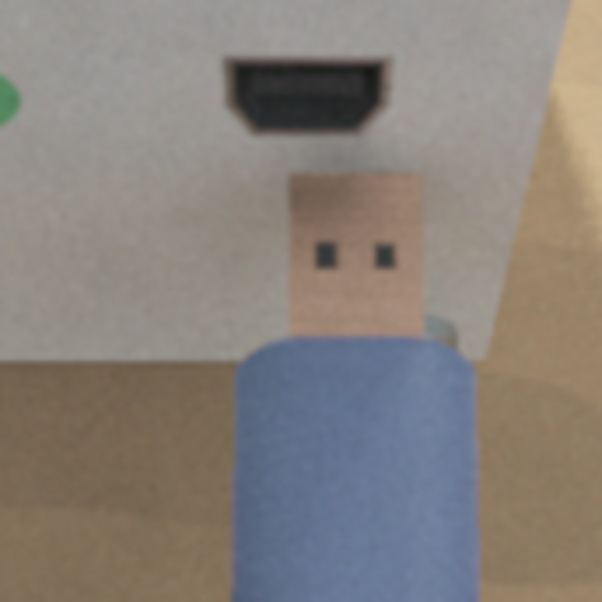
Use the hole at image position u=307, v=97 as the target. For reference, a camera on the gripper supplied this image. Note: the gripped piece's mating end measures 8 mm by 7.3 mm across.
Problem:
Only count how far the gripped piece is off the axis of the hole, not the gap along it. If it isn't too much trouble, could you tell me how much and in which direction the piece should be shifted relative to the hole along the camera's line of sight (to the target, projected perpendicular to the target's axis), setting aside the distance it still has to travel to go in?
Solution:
10.1 mm toward the camera
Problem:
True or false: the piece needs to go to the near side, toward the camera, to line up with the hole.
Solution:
True
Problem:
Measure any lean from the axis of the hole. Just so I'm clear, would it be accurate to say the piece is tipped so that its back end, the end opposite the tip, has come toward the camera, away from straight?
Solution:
Yes
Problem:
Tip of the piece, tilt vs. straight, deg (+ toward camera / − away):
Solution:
-2°
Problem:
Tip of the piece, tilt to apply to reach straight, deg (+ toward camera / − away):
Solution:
2°
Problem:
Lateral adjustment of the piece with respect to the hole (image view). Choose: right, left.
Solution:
Left
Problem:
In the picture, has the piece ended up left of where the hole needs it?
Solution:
No
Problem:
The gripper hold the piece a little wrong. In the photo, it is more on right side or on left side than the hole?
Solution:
Right side
